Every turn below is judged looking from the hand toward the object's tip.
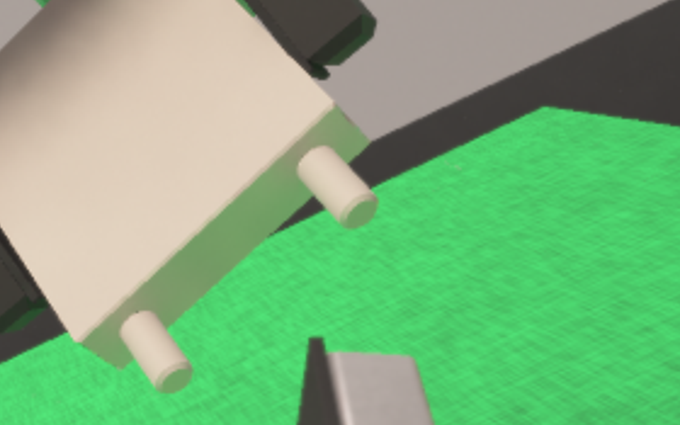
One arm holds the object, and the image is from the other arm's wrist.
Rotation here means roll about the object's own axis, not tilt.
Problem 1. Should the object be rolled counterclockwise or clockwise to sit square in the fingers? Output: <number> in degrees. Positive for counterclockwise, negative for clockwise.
-4
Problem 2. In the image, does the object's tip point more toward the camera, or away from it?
Toward
